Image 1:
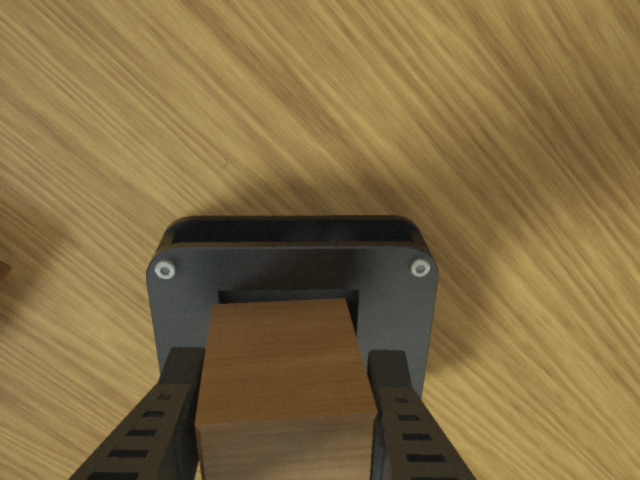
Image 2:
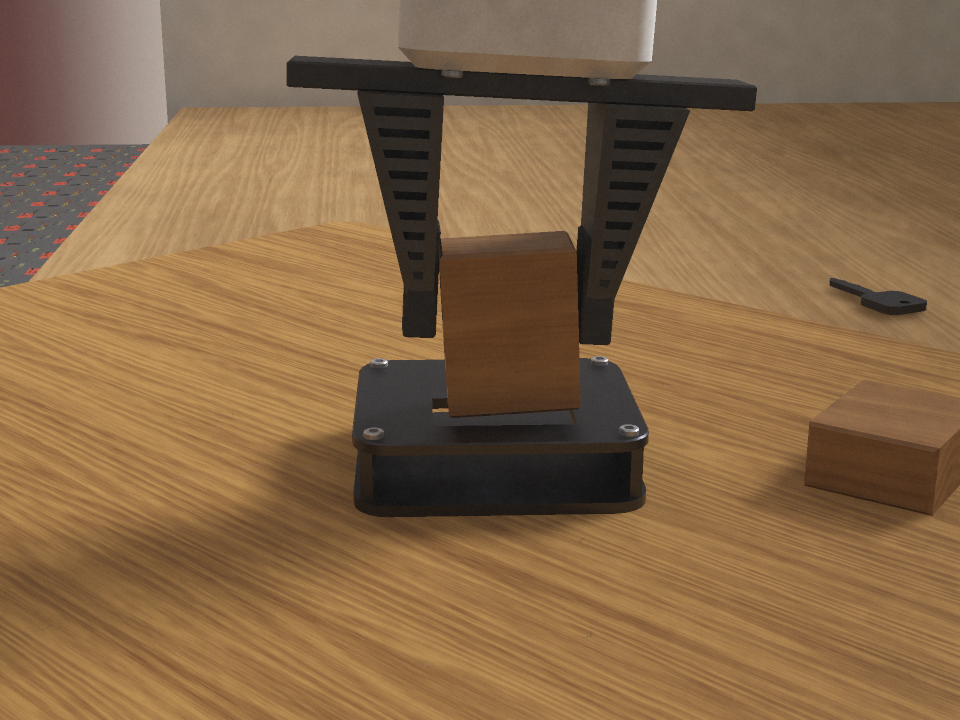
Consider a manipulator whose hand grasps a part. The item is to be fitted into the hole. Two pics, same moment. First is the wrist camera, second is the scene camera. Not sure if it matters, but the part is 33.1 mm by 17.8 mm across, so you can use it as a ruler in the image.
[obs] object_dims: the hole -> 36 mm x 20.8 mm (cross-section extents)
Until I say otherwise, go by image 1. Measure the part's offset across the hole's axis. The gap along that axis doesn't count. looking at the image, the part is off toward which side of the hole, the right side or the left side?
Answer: the left side
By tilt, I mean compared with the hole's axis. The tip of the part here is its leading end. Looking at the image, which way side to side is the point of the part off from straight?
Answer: Left
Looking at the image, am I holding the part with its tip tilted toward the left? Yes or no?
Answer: Yes
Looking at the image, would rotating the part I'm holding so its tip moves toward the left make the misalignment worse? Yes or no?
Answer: Yes
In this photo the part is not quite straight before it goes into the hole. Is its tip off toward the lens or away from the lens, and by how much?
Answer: Away from the lens, 2°
